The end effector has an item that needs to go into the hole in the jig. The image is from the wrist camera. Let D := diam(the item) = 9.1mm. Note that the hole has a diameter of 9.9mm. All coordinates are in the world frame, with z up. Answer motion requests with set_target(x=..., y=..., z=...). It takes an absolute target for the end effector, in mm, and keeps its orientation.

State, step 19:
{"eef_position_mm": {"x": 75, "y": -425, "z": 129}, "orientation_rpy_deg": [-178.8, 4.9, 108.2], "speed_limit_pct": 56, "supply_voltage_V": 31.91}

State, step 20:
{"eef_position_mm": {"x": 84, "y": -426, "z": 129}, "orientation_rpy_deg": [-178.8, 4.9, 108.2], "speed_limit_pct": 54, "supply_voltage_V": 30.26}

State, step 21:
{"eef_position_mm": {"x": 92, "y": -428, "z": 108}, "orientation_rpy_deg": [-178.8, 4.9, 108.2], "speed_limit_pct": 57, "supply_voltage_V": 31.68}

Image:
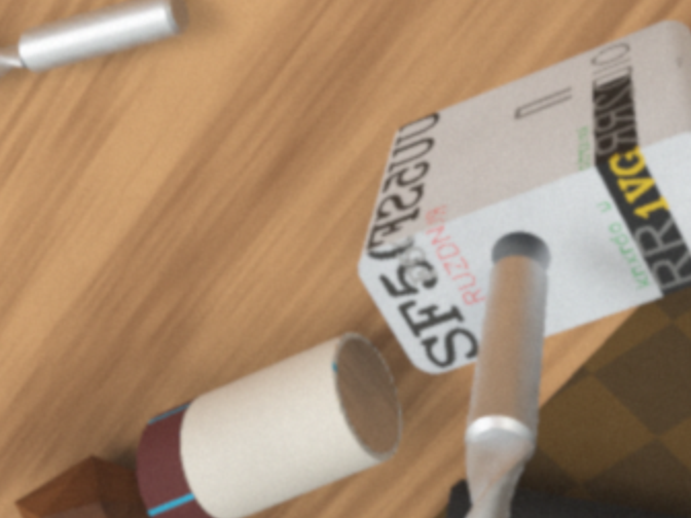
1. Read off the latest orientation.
[-178.8, 4.9, 108.2]
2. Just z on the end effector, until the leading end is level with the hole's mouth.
set_target(x=92, y=-428, z=96)
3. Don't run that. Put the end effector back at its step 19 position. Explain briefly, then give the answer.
Now at {"x": 92, "y": -428, "z": 108}
Move by {"x": -17, "y": 3, "z": 21}
x: 92 - 17 = 75
y: -428 + 3 = -425
z: 108 + 21 = 129
Answer: set_target(x=75, y=-425, z=129)
